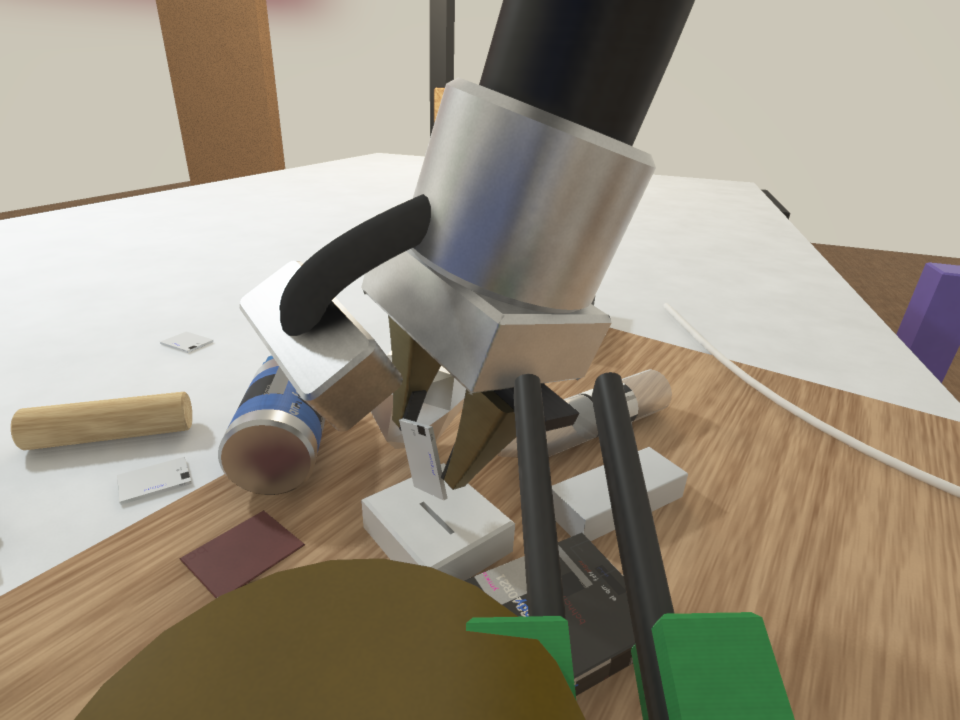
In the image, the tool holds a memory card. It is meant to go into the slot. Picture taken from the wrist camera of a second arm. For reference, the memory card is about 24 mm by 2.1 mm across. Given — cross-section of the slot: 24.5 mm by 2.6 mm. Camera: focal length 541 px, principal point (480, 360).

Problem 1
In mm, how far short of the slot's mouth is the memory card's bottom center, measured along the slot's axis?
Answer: 15.9 mm
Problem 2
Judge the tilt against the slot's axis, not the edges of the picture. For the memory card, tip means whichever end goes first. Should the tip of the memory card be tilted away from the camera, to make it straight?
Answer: Yes
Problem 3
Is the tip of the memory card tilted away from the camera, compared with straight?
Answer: No
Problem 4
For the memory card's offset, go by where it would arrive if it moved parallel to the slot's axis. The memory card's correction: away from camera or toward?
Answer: Away from the camera.
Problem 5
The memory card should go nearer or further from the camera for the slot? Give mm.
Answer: Further, 2.0 mm.
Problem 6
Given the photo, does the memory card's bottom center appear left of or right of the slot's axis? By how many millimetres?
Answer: Left, 2.7 mm
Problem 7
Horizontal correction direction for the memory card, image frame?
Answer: right
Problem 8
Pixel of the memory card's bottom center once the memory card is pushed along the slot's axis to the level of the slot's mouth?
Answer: (430, 520)
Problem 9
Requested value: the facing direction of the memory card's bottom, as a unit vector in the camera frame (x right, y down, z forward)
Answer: [0.18, 0.96, 0.20]
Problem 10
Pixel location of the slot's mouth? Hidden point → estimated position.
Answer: (436, 517)
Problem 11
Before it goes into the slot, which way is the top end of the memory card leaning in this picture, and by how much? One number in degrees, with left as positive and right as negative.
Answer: 11°
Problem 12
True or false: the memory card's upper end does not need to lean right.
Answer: false
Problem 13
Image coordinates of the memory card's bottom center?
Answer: (430, 492)
